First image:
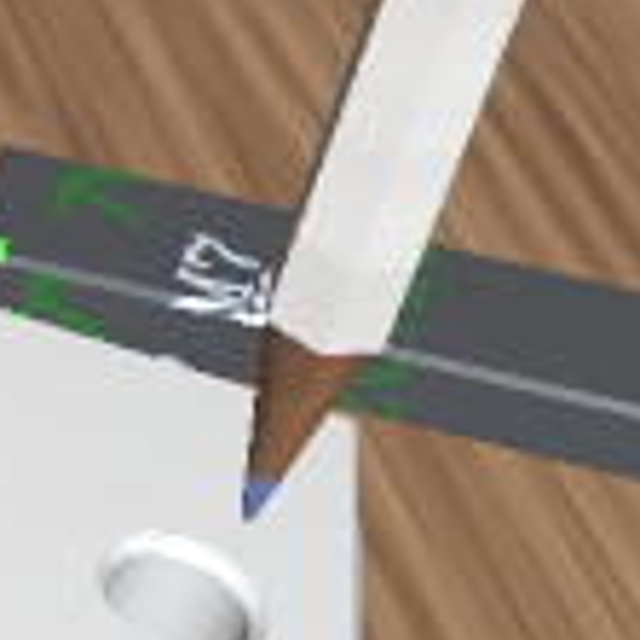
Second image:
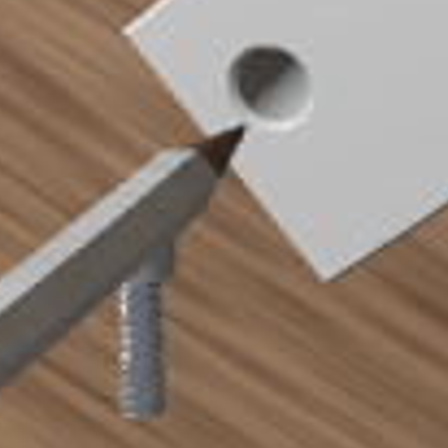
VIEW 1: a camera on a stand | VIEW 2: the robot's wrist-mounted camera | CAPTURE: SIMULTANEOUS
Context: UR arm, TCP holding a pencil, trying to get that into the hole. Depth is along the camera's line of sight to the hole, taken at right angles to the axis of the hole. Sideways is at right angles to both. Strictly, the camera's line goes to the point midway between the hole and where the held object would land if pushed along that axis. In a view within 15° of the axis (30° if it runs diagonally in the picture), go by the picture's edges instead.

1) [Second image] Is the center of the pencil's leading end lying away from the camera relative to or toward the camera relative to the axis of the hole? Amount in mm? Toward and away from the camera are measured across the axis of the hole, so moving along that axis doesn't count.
Away, 1.6 mm

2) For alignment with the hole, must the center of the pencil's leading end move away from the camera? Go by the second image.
No

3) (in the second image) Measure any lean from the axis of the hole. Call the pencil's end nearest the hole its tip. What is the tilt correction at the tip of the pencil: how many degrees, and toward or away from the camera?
5.2° toward the camera

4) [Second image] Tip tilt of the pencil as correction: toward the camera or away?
As correction, the tip should be tilted 5.2° toward the camera.
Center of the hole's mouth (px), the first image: (183, 596)
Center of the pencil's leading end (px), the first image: (247, 516)
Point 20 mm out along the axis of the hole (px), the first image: (315, 335)
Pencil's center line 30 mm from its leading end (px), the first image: (409, 94)
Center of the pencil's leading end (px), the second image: (244, 127)
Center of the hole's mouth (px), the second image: (270, 88)
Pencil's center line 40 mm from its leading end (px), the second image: (63, 282)
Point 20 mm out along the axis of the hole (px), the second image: (186, 168)
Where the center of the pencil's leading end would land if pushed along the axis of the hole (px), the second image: (267, 104)
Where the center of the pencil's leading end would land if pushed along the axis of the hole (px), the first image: (209, 591)

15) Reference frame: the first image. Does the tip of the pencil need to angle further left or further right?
Further left

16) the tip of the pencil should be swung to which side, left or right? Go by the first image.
left
